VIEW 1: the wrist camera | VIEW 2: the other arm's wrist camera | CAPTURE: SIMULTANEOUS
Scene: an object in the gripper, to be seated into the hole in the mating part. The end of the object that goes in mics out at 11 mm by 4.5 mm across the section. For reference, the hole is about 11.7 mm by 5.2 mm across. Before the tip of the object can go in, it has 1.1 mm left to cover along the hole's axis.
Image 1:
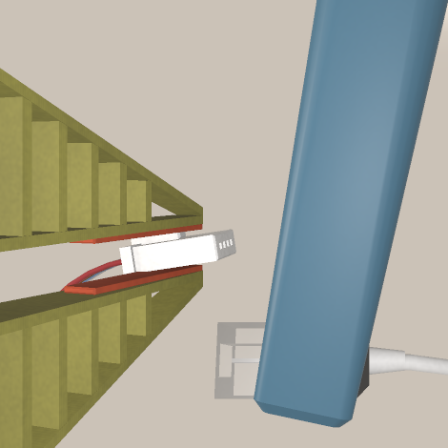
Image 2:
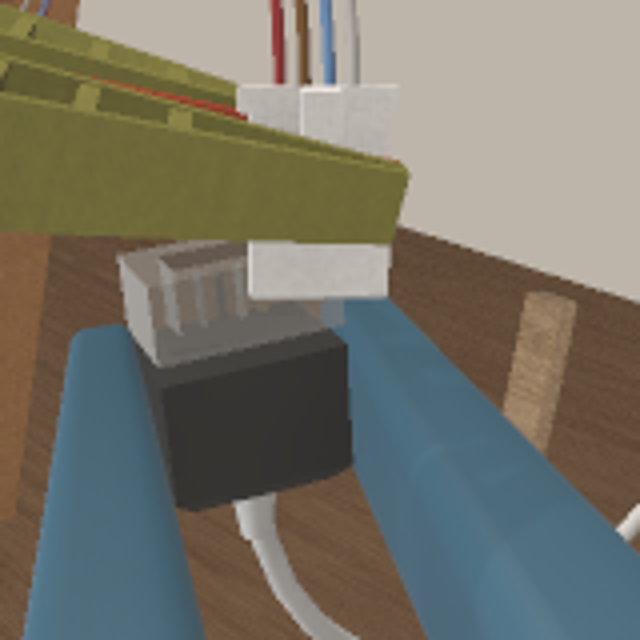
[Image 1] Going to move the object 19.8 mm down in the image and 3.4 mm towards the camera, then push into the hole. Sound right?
No. Tilt the object's back end 8° up in the image and 9° towards the camera, pivoting on its leading end. Turn it 15° counterclockwise, as seen from its back end. Then make that move, and push it straight in.
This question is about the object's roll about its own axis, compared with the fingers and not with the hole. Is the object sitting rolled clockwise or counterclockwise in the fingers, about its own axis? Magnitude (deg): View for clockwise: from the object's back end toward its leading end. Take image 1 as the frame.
1° clockwise
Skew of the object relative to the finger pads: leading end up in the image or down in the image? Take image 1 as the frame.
Up
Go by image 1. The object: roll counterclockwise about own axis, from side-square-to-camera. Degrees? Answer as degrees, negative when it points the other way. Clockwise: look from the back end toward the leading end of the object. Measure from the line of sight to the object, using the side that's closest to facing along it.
-3
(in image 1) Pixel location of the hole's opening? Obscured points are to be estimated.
(225, 360)
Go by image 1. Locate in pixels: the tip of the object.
(226, 244)
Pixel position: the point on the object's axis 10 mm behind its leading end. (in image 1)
(172, 252)
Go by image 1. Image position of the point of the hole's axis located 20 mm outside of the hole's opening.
(107, 361)
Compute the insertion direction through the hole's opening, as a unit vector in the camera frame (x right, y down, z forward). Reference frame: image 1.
[1.00, 0.00, 0.00]
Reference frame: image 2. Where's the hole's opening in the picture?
(225, 251)
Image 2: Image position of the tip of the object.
(316, 294)
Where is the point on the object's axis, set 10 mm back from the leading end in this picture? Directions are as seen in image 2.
(317, 170)
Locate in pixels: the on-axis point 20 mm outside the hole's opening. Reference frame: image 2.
(197, 40)
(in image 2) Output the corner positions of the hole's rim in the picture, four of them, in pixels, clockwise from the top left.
(158, 256), (275, 231), (293, 244), (172, 271)
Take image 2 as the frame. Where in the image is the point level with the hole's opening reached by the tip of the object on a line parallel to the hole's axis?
(318, 308)
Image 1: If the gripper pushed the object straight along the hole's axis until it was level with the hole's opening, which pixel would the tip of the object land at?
(232, 244)
